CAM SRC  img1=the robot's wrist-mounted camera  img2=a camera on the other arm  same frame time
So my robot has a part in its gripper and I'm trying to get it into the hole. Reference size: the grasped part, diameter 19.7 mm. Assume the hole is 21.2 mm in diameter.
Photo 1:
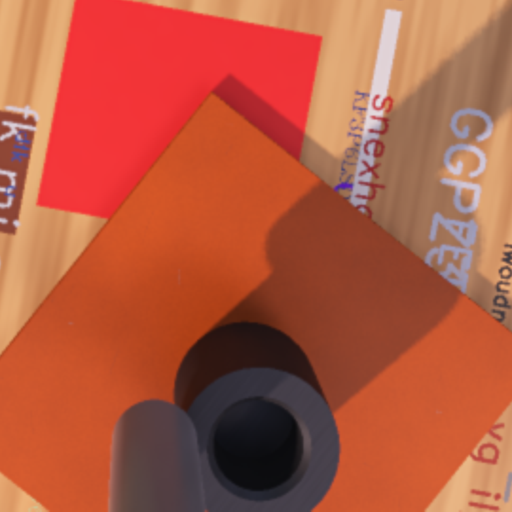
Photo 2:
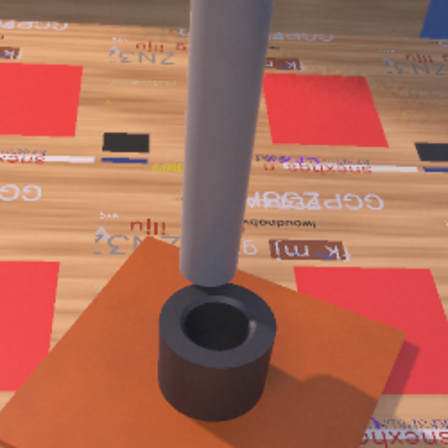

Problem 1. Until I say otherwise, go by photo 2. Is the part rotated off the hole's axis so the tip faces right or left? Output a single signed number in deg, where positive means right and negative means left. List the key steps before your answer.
Tip at (208, 266)
50 mm back along its center line: (220, 127)
If it were straight, that would be at (220, 127)
The difference has a component of 0.0 px right
At about 3.62 px/mm, that's 0.0 / 3.62 = 0.0 mm
Its tail end leans asin(0.0 / 50) = 0° that way
Final answer: 0
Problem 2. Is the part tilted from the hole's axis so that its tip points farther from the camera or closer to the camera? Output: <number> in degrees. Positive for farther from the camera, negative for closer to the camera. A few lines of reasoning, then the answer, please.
If it were straight, the part would be seen about 48° from end-on
It's seen about 48° from end-on
Its tail end leans 48 - 48 = 0°
Final answer: 0
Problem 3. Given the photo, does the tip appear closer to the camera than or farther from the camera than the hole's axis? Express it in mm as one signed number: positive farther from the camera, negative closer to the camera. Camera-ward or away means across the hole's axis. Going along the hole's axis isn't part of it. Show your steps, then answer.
Photo 2: tip at (208, 266), hole at (217, 322)
Photo 1: tip at (154, 442), hole at (259, 448)
Let g be the gap along the axis, d the offset away from photo 2's camera, and s the offset to the right in photo 2
s ≈ -5.1 mm
In photo 2 it looks 18.2 mm out along the axis: 0.69 g + 0.72 d + 0.01 s = 18.2
In photo 1 it looks -6.5 mm out along the axis: 0.47 g - 0.46 d - 0.75 s = -6.5
Solving: g = 1.5 mm, d = 23.9 mm
Final answer: 23.9
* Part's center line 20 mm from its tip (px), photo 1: (156, 490)
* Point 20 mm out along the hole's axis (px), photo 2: (223, 275)
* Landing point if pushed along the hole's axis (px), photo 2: (207, 269)
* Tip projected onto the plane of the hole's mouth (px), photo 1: (154, 438)
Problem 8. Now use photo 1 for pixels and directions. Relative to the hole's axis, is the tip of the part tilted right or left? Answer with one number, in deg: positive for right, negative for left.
0
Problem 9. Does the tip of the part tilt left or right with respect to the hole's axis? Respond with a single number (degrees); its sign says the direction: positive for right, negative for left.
0
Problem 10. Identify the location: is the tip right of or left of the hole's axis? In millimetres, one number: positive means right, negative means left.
-23.7
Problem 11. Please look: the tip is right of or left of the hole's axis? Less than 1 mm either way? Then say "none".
Left
